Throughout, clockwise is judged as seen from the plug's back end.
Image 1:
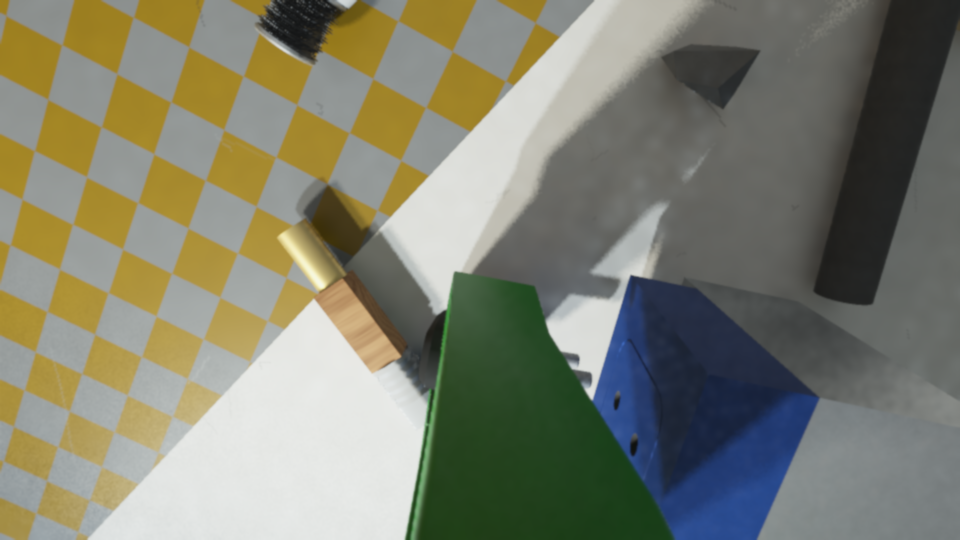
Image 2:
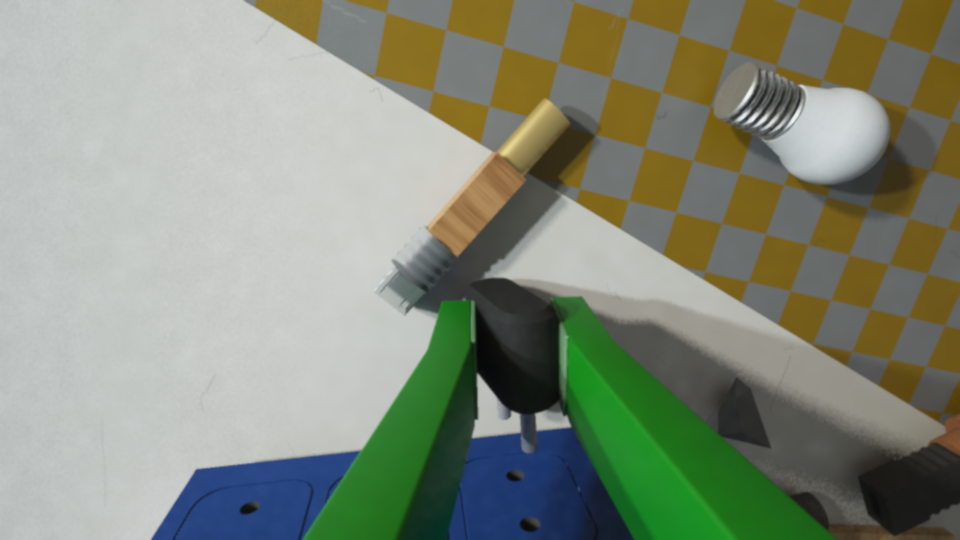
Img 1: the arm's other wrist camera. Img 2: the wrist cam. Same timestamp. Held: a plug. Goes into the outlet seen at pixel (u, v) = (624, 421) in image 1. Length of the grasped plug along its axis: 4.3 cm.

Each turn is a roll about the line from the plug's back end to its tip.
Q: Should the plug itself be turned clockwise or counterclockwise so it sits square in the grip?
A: Clockwise

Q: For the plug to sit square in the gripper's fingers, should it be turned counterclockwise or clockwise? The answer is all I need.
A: Clockwise
